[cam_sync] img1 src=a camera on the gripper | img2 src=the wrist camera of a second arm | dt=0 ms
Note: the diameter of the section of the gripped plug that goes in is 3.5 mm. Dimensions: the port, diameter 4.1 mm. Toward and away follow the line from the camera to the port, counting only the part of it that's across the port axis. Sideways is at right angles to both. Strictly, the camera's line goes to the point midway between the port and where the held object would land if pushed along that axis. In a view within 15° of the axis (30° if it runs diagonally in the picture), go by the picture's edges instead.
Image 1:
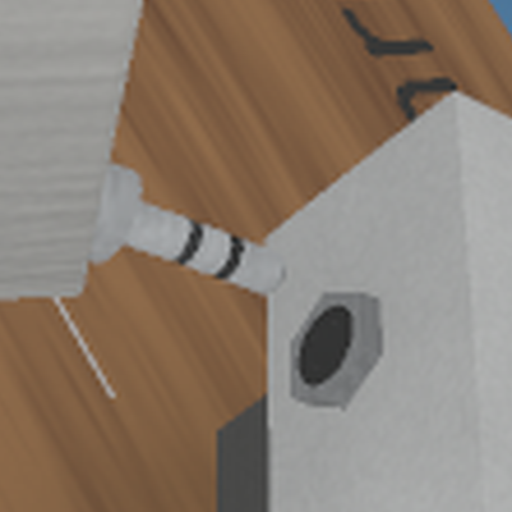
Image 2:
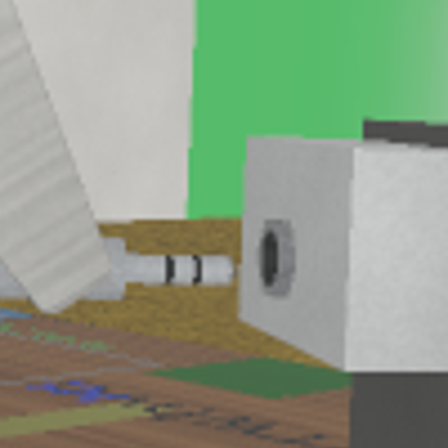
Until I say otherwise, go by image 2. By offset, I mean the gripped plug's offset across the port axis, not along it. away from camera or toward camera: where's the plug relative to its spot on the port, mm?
away from camera, 7.3 mm
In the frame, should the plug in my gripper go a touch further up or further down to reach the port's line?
up
